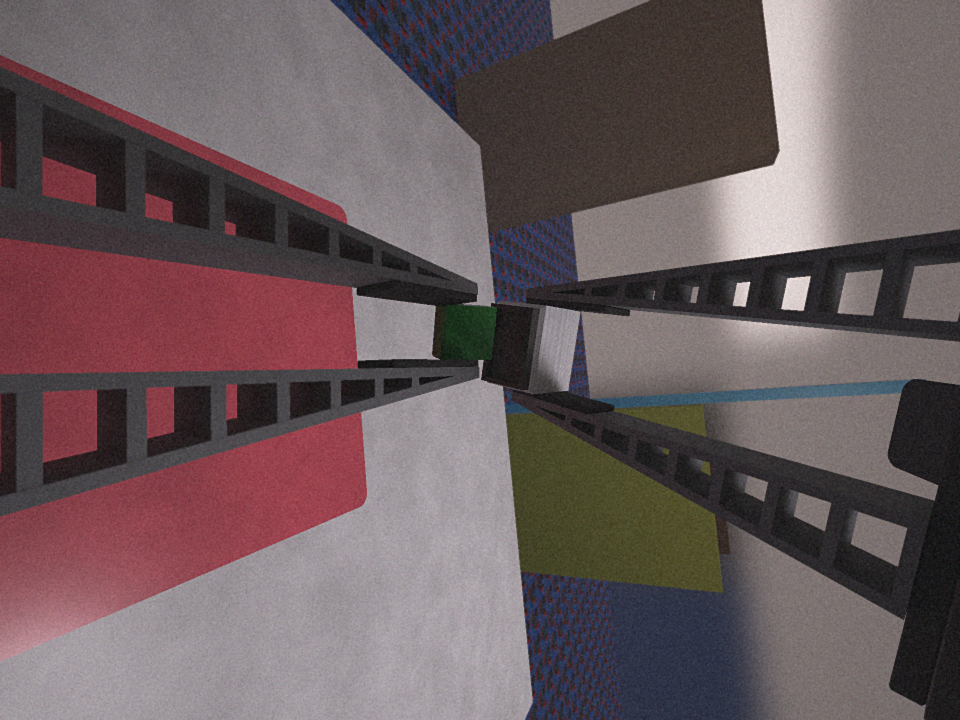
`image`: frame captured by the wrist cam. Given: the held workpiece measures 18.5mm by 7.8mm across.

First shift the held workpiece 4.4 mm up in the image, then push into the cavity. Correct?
Not yet. That move goes the wrong way. Swing the held workpiece's tail end 2° up in the image and 17° towards the camera, pivoting on its leading end. Move the held workpiece 4.4 mm down in the image. Then push it straight in.
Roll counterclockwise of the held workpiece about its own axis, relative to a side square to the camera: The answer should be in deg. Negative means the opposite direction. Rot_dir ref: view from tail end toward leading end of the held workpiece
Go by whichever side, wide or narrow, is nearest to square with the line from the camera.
-7
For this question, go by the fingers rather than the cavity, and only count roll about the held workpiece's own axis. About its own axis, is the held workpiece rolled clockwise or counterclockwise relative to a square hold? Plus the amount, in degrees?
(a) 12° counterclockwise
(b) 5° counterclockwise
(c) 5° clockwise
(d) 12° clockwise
d
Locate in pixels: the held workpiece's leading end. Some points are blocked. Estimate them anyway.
x=489, y=332
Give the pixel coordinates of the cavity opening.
x=505, y=345
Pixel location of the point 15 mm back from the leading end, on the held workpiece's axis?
x=453, y=331
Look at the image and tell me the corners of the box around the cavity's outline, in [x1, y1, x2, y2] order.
[485, 308, 528, 384]
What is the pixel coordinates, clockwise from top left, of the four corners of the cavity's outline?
x=494, y=308, x=528, y=312, x=518, y=384, x=485, y=376
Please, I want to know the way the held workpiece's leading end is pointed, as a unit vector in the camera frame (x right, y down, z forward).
[0.83, -0.01, 0.55]
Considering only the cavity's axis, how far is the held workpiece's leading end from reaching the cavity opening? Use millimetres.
9.0 mm
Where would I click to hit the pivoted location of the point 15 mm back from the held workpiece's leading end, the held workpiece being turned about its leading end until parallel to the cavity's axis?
x=462, y=330
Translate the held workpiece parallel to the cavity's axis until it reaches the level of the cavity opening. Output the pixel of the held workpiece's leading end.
x=504, y=333
